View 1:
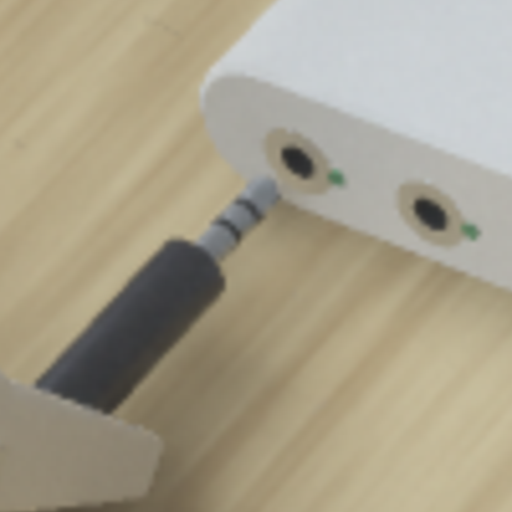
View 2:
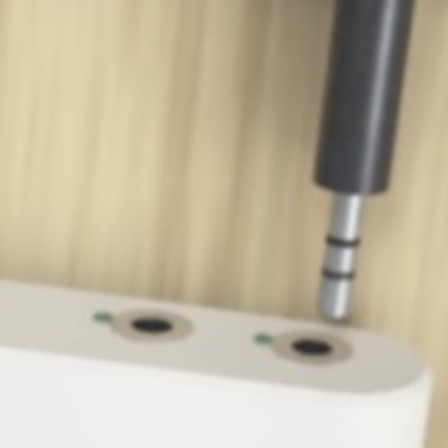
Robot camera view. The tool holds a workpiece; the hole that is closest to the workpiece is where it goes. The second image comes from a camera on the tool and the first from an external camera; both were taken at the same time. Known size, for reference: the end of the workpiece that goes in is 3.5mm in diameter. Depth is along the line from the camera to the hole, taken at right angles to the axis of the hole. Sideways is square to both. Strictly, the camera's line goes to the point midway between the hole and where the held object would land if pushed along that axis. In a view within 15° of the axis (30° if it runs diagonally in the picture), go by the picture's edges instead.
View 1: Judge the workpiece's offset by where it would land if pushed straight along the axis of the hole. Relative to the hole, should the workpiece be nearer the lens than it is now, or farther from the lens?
Nearer
